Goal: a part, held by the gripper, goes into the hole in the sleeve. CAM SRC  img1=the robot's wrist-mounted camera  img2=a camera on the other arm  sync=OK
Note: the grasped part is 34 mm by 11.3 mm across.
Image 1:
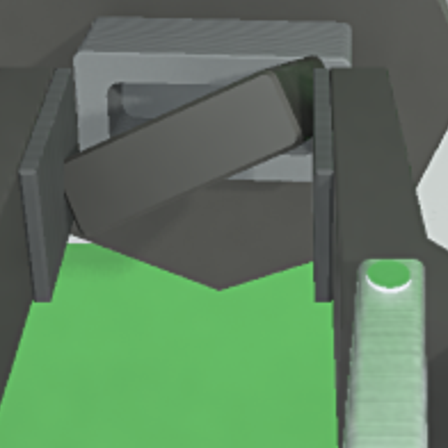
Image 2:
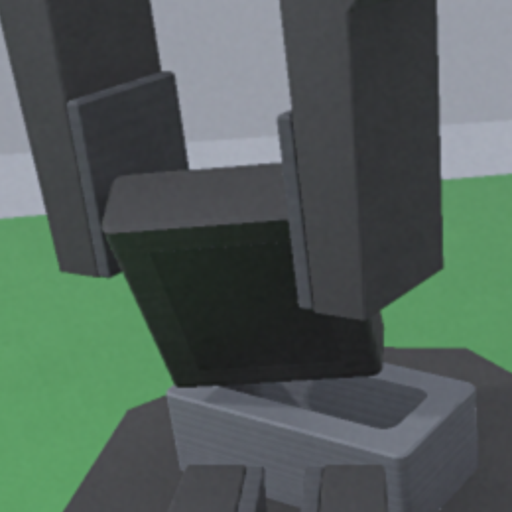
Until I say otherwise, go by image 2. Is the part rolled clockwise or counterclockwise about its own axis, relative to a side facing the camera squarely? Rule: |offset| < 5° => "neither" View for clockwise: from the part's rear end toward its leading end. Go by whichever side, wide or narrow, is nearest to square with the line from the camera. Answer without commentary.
Clockwise
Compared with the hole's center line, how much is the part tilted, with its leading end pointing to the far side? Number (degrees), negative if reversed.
22
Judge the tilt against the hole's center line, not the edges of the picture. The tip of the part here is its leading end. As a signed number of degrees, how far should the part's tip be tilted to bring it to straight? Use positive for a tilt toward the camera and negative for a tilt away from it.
+22°
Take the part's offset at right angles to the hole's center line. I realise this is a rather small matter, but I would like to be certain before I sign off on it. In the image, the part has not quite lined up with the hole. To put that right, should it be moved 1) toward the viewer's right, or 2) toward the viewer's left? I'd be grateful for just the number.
1
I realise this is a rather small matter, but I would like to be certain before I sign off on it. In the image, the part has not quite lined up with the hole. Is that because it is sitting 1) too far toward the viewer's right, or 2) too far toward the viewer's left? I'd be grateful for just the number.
2
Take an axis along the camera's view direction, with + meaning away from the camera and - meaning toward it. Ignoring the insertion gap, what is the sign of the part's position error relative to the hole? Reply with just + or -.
+
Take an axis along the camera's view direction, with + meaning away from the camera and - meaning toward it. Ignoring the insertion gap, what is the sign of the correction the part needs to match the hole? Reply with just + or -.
-
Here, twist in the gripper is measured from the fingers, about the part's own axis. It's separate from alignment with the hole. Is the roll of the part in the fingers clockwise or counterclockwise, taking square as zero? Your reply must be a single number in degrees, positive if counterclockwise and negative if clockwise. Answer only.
24
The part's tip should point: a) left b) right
a
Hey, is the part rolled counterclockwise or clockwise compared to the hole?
Counterclockwise
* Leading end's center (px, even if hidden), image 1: [240, 124]
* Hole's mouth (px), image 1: [212, 119]
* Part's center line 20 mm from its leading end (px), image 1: [208, 139]
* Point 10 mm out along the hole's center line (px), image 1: [204, 148]
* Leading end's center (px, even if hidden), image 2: [279, 356]
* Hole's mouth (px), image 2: [318, 387]
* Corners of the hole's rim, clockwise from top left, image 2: [207, 383], [254, 348], [433, 392], [390, 432]
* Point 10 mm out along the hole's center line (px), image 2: [311, 333]
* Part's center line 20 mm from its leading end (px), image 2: [251, 274]
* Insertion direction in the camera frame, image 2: [0.07, 0.87, 0.49]
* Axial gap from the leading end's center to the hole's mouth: 6 mm
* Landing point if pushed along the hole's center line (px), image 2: [284, 387]
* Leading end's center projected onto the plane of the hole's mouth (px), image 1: [243, 108]
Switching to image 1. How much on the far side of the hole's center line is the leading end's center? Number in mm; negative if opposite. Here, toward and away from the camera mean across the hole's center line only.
-3
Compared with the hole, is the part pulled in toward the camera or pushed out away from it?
Pulled in
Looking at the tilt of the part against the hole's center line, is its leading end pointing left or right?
Right
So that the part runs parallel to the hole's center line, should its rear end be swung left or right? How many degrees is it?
12° right
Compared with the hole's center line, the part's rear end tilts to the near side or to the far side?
Near side
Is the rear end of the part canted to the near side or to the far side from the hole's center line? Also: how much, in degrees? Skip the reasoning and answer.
19° to the near side
